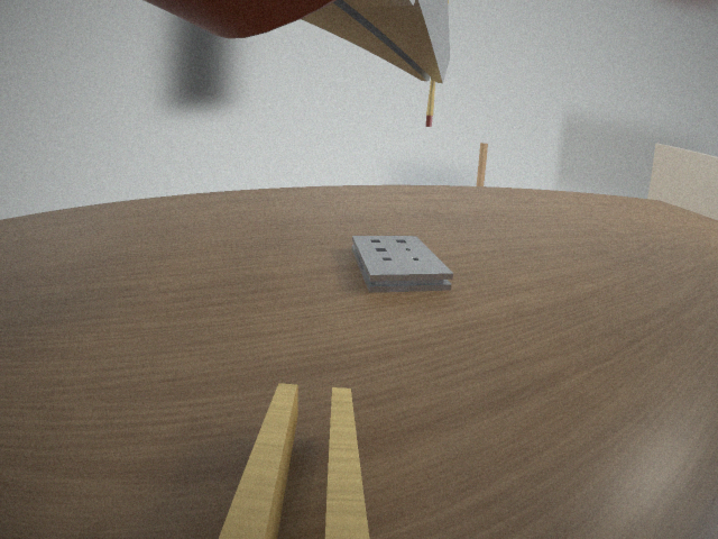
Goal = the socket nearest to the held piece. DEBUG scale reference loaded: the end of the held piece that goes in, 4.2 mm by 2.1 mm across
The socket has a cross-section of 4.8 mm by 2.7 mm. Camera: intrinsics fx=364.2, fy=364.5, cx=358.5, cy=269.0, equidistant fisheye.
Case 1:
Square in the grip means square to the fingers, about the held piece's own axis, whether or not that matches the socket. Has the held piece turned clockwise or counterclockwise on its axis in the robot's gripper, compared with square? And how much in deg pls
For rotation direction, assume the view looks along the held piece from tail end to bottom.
Unclear from this view: probably between 22° clockwise and 35° counterclockwise. I'd look again from closer, or from another side.
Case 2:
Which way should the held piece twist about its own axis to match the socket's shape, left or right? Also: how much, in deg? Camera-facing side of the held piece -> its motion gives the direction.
Unclear from this view: somewhere between 10° left and 47° right. A closer look or another angle would help.
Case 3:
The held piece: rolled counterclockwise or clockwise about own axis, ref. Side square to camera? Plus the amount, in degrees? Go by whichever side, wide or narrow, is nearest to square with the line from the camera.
Can't tell exactly from this view: probably between 60° clockwise and 3° clockwise. I'd look again from closer, or from another side.
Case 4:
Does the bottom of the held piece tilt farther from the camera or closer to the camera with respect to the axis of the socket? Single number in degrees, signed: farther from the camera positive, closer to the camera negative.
7
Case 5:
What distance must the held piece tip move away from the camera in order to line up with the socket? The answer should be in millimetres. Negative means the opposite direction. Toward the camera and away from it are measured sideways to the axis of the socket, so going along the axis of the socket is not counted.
-1.2
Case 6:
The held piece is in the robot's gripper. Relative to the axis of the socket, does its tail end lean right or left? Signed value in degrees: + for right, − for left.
2
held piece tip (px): (428, 126)
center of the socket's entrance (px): (415, 258)
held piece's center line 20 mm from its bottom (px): (432, 84)
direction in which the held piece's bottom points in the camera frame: [-0.06, 0.88, 0.48]
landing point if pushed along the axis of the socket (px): (417, 258)
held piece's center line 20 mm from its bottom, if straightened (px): (431, 84)
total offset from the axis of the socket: 1.4 mm
